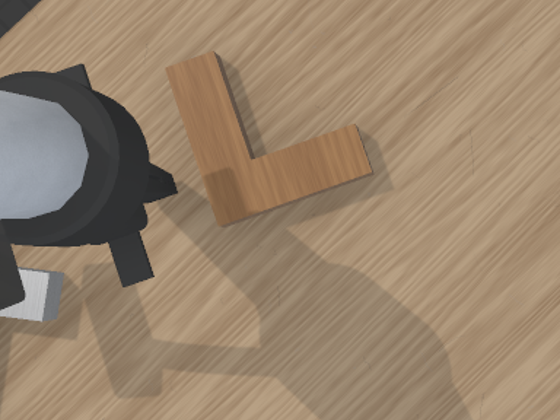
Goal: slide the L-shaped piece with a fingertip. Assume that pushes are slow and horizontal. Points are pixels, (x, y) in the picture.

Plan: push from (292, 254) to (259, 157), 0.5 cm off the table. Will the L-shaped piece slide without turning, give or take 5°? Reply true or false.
true
